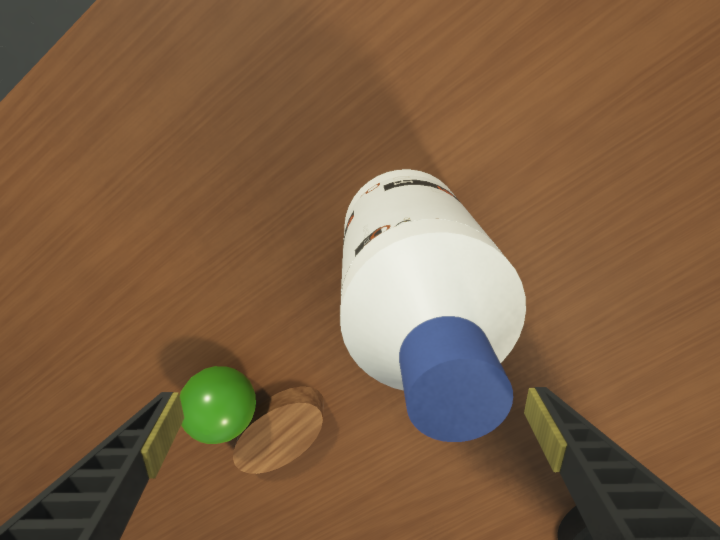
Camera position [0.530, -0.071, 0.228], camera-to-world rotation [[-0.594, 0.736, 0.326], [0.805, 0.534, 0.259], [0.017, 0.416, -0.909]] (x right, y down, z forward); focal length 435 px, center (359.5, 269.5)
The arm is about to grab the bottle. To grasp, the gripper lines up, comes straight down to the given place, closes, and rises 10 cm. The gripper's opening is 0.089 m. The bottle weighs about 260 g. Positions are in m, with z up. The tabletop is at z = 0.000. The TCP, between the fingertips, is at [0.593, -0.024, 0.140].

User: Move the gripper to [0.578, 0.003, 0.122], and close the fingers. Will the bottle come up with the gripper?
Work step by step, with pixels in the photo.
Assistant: Open fingertips: [306, 373] and [601, 369]
Their height above the table: 0.122 m
Way in: clear.
The fingers overlap it by 0.017 m from their tips.
Width at the pads: 0.027 m
Once gripped, the pads press on it head-on.
Weight: about 260 g
Center of mass: [417, 271], 0.003 m horizontally from the middle of where it's gripped
The pads can hold that.
Answer: Yes.
